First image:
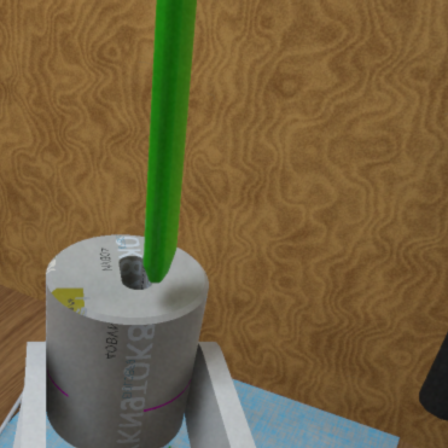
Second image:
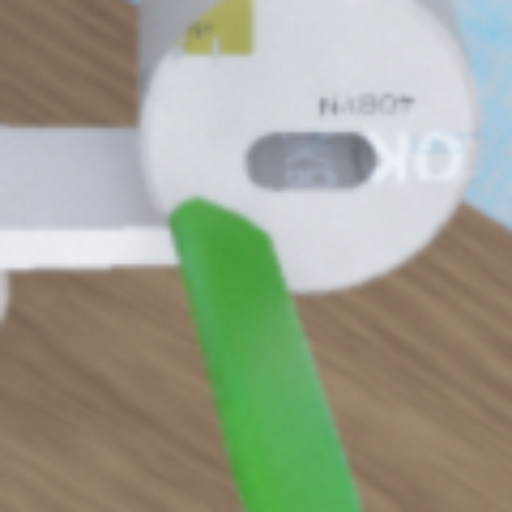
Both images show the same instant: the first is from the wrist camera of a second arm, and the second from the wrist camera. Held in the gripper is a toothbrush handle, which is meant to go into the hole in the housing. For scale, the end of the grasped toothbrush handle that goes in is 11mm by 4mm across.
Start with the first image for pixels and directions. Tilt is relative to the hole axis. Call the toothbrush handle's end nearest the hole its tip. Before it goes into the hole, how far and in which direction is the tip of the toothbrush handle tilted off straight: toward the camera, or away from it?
5° toward the camera

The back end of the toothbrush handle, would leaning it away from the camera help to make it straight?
No

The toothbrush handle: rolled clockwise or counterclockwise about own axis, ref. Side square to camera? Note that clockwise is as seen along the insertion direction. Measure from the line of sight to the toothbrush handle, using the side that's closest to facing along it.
clockwise

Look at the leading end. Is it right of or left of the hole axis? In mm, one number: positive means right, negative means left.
5

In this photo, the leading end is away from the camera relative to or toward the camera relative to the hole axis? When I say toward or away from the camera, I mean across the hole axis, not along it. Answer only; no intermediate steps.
toward

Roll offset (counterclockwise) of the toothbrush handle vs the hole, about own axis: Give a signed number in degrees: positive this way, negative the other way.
-26

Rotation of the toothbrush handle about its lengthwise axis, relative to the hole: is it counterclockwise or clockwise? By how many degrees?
clockwise, 26 deg

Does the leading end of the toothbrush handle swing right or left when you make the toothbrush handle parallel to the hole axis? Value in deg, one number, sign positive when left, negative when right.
3

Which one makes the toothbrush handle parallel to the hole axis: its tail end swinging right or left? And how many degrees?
right, 3 deg
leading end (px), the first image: (158, 275)
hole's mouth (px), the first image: (135, 272)
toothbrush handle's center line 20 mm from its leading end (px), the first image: (165, 171)
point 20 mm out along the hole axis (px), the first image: (144, 180)
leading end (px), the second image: (215, 216)
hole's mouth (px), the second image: (311, 161)
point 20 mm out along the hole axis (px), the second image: (324, 260)
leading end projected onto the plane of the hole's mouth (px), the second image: (213, 191)
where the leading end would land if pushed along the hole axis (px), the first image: (155, 298)

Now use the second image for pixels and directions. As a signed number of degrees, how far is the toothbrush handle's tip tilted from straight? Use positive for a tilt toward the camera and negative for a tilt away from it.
-2°

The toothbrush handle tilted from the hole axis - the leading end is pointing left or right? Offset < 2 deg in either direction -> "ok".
left
